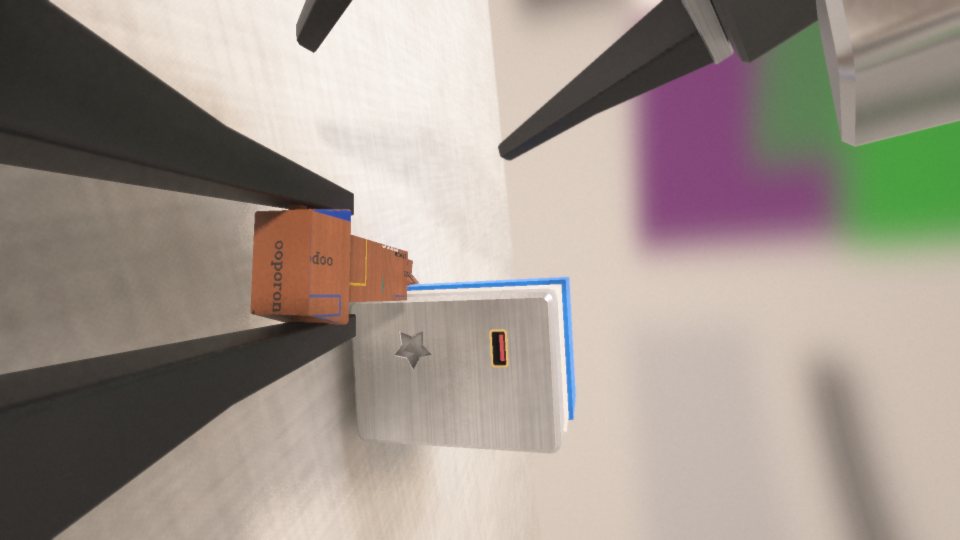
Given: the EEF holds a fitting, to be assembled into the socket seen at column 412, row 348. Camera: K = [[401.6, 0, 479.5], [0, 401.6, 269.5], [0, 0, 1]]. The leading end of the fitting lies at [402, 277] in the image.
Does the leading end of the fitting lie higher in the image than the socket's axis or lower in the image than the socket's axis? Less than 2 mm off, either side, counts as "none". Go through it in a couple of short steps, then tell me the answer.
Leading end at [402, 277], socket at [412, 348]
Gap along the axis ≈ 12.2 mm
Pushed straight in, it lands at [416, 275]
Its miss has a component of 68.7 px toward the top of the picture
Scale that way ≈ 2.58 px/mm
Offset = 68.7 / 2.58 = 26.6 mm
=> higher
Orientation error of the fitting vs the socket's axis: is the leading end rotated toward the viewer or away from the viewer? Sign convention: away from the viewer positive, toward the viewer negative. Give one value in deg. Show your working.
Leading end at [402, 277]
50 mm back along its center line: [322, 267]
If it were straight, that would be at [307, 284]
The difference has a component of 17.6 px toward the viewer
At about 3.65 px/mm, that's 17.6 / 3.65 = 4.8 mm
Its rear end leans asin(4.8 / 50) = 6° that way, so its leading end points away from the viewer
=> 6
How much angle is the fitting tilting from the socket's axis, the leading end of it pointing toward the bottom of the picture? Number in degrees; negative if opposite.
3
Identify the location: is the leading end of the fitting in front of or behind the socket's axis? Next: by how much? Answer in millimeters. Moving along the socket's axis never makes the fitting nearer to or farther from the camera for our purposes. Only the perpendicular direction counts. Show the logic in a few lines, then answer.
Leading end at [402, 277], socket at [412, 348]
Gap along the axis ≈ 12.2 mm
Pushed straight in, it lands at [416, 275]
Its miss has a component of 23.2 px toward the viewer
Scale that way ≈ 2.36 px/mm
Offset = 23.2 / 2.36 = 9.8 mm
=> 9.8 mm in front
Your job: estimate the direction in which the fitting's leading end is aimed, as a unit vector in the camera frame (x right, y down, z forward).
[0.19, 0.06, 0.98]
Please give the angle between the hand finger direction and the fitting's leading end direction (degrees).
6
